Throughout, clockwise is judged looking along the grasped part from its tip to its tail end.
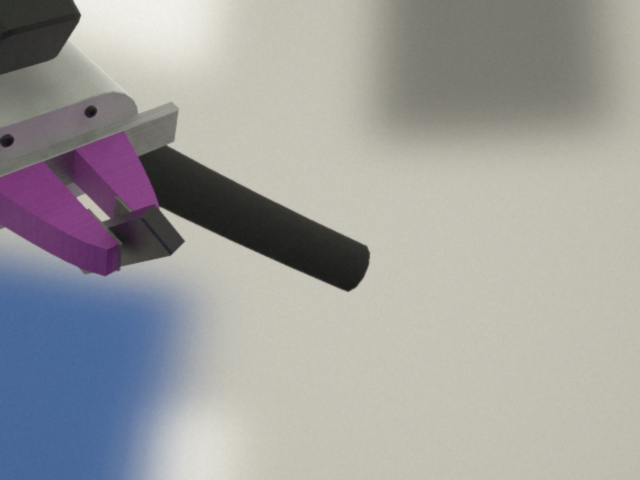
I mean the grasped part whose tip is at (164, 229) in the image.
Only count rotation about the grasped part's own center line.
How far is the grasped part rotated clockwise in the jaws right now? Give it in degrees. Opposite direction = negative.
-16.2

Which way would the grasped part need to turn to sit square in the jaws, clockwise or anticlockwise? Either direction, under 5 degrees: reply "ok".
clockwise
